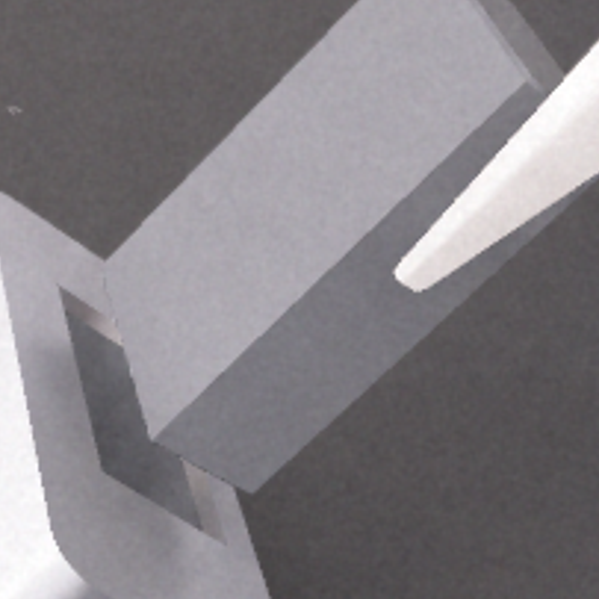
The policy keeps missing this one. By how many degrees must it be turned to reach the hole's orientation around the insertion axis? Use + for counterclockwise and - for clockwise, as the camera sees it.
-3°
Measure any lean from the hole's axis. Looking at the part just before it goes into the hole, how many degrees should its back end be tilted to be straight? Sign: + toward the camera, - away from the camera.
-2°
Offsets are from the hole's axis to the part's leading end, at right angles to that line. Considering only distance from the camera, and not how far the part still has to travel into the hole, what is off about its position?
It is too close to the camera
